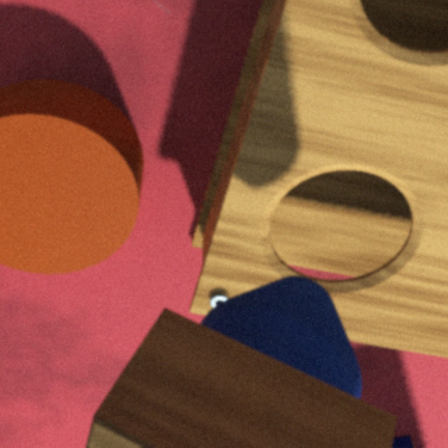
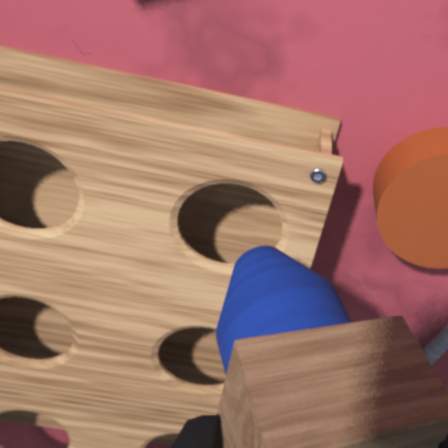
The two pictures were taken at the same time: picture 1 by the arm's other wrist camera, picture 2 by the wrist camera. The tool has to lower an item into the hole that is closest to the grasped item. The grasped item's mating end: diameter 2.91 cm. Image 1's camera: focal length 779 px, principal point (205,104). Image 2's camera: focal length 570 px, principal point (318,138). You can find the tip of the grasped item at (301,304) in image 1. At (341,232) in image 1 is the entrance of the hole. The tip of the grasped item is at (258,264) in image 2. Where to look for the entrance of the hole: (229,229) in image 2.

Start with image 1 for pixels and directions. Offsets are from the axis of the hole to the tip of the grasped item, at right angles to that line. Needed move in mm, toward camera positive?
0.7 mm

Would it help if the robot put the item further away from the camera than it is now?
No

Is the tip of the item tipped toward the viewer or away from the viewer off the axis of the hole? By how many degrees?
away, 10 degrees
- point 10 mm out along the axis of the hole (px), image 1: (349,265)
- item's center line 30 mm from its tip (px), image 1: (253,420)
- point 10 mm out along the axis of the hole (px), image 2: (224,253)
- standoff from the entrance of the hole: 17.7 mm
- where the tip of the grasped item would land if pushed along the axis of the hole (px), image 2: (264,220)
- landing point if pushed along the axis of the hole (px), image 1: (292,243)
